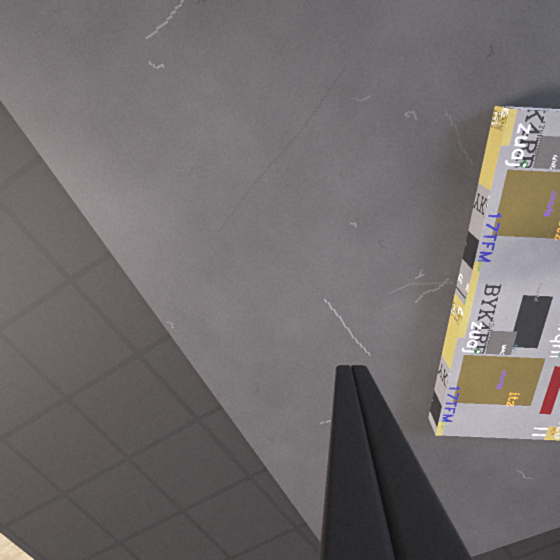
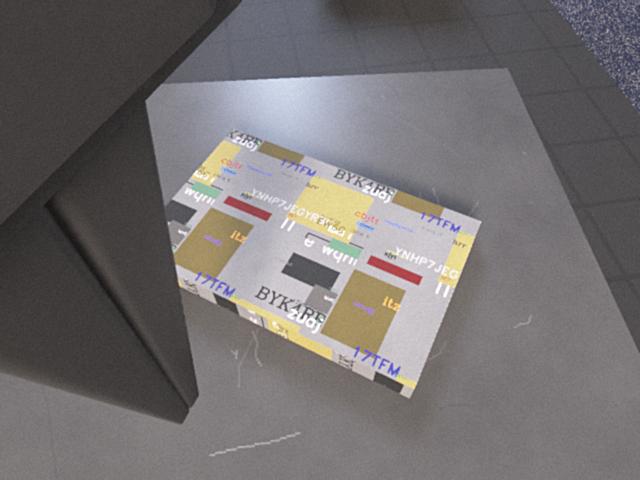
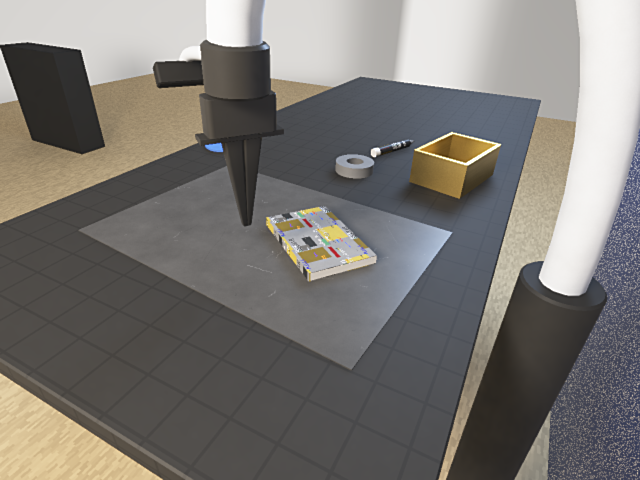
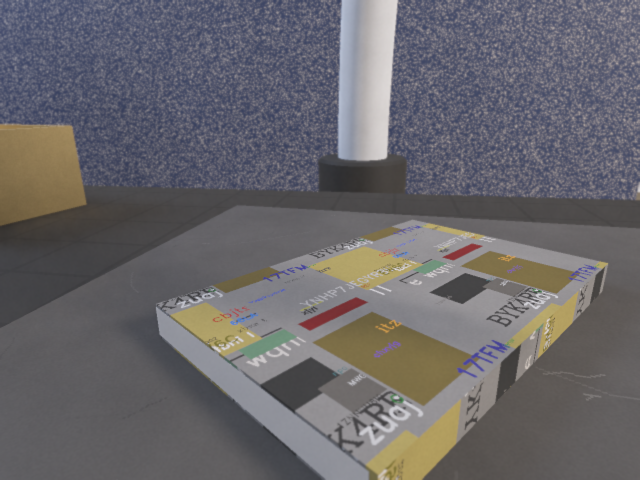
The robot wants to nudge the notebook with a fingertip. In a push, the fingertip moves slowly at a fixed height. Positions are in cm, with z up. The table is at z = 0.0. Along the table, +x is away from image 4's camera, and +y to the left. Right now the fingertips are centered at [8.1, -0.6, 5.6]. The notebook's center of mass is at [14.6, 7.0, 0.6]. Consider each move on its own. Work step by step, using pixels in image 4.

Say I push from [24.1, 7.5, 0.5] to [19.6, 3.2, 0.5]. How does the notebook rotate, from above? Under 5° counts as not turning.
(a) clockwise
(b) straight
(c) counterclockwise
Center of mass: [403, 297]
Path: [363, 227] to [461, 253]
Looking along the push, its line passes 6.2 cm left of the center of mass.
Pushing on the left turns it clockwise.
Answer: a

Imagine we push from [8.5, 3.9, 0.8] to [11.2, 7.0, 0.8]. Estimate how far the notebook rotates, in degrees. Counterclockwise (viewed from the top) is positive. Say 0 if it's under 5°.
Center of mass: [403, 297]
Path: [587, 403] to [424, 342]
Looking along the push, its line passes 2.7 cm left of the center of mass.
Pushing on the left turns it clockwise.
Answer: -12

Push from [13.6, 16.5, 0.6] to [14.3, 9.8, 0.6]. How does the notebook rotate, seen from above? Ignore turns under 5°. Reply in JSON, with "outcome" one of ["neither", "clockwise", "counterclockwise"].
Center of mass: [403, 297]
Path: [133, 312] to [327, 301]
Looking along the push, its line passes 0.1 cm left of the center of mass.
The fingertip meets that side 53° from head-on, so it slides along it, and the force ends up right of the center of mass.
That turns it counterclockwise.
Answer: {"outcome": "counterclockwise"}

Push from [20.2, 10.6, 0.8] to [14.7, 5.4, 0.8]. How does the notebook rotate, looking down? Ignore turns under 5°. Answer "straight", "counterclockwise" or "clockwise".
Center of mass: [403, 297]
Path: [307, 244] to [444, 290]
Looking along the push, its line passes 1.2 cm left of the center of mass.
Pushing on the left turns it clockwise.
Answer: clockwise
